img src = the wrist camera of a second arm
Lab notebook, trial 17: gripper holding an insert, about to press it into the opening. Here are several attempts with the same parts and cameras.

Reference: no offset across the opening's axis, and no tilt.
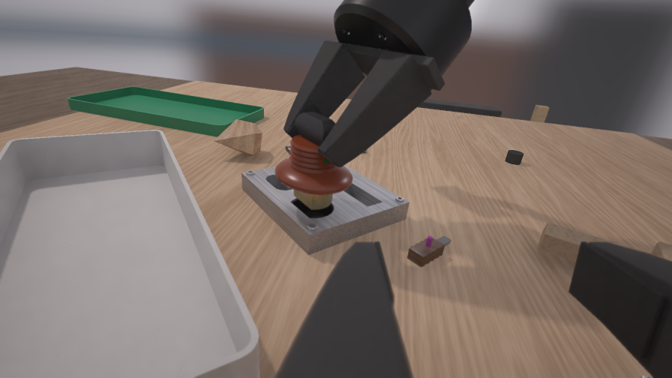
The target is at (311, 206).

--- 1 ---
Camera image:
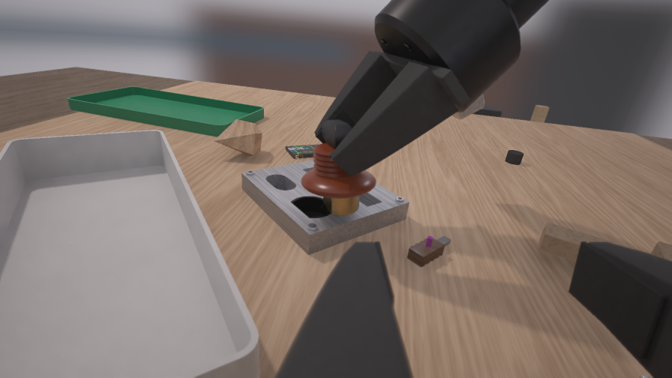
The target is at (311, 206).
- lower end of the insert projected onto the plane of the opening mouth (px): (338, 210)

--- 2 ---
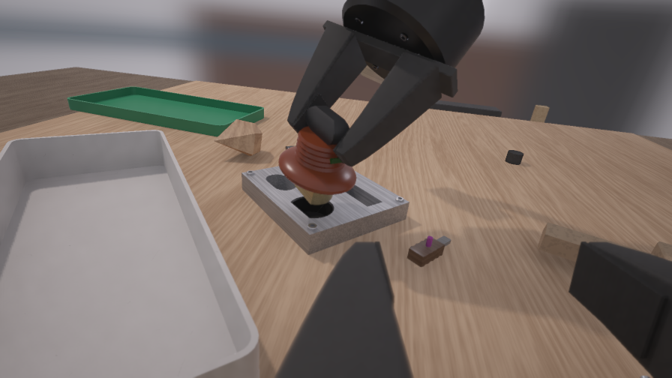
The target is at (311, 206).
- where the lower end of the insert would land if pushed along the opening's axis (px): (311, 206)

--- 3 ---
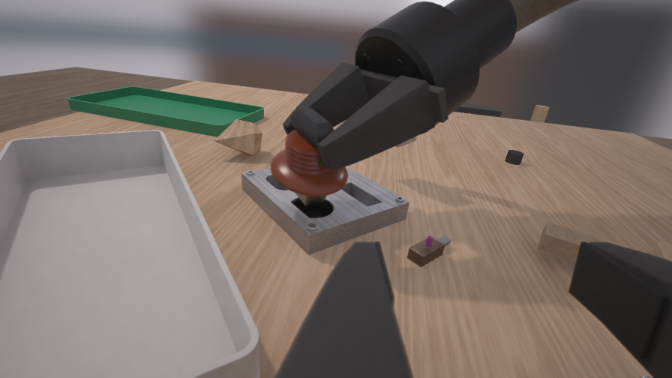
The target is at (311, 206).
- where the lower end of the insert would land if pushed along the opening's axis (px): (306, 203)

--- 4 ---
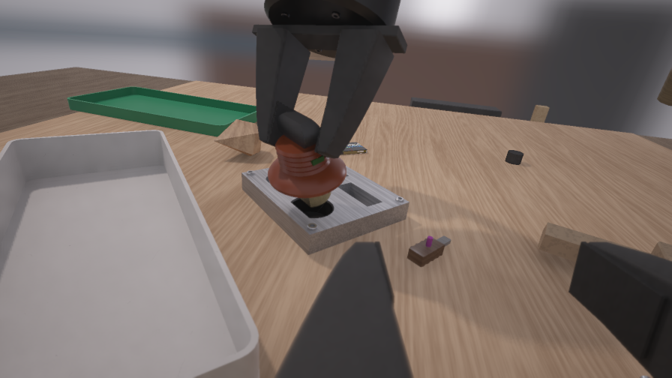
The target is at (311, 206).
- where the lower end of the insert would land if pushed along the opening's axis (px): (310, 206)

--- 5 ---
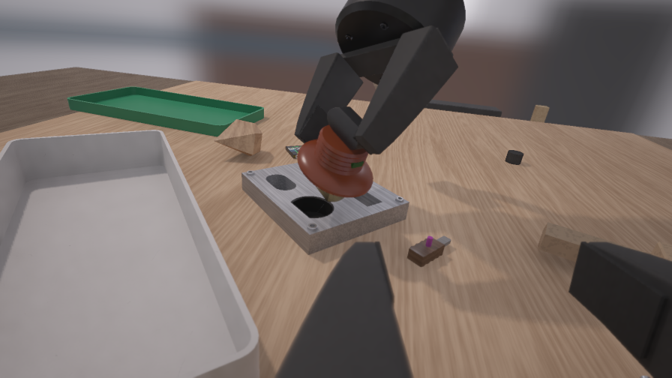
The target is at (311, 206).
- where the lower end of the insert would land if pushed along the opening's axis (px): (326, 204)

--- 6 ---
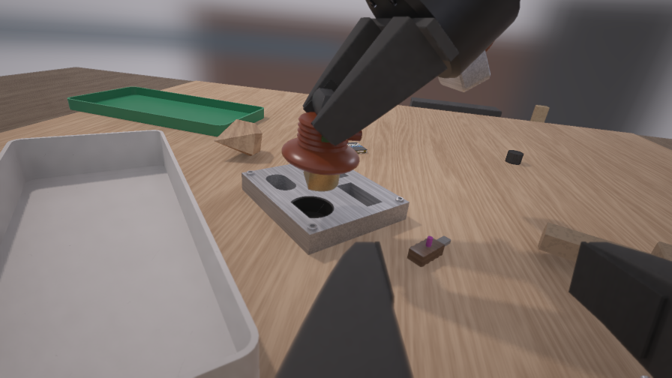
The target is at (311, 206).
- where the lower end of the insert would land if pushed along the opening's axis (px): (315, 209)

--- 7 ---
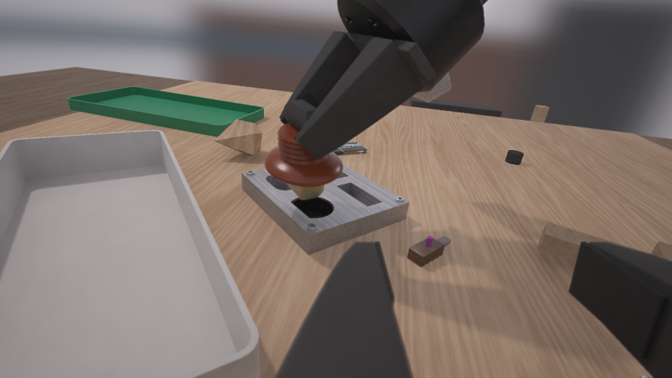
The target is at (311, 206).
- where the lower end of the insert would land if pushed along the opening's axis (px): (302, 204)
